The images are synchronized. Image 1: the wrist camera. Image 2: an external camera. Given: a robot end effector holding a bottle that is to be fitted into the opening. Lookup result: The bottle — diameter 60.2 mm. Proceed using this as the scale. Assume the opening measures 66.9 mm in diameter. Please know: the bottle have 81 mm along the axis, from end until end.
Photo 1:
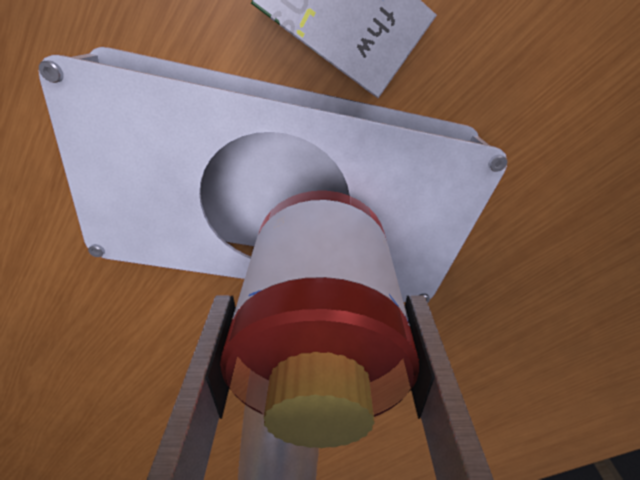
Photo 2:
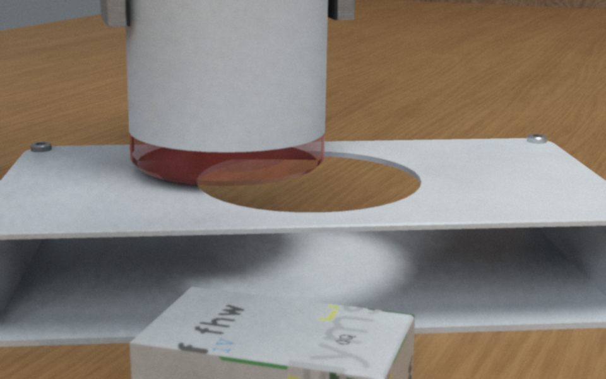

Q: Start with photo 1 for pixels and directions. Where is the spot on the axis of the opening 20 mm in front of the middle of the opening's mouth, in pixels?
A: [270, 232]

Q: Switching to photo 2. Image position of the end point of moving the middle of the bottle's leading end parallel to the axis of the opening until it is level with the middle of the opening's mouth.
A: [228, 166]

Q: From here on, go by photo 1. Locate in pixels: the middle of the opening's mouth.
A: [275, 207]

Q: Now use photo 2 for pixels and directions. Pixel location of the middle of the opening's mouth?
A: [309, 178]

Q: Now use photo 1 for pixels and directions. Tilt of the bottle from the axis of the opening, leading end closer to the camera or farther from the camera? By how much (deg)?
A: 0 degrees

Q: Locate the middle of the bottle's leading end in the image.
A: [321, 245]

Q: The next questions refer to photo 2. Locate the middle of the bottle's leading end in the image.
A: [228, 161]

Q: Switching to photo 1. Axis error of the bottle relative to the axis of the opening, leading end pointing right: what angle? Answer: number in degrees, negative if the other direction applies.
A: 1

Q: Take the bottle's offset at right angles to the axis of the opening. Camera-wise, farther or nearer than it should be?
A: Farther

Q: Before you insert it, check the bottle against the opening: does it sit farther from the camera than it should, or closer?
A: Farther

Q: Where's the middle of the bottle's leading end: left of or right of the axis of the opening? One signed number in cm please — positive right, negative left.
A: 2.3

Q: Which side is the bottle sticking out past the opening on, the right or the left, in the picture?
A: right

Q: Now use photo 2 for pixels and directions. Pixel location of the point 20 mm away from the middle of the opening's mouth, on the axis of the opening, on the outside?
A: [309, 112]

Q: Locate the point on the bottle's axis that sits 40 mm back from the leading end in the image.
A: [227, 32]

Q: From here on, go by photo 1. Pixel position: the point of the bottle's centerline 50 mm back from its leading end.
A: [320, 330]

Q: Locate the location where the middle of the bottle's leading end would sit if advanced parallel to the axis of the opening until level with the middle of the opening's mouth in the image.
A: [321, 243]
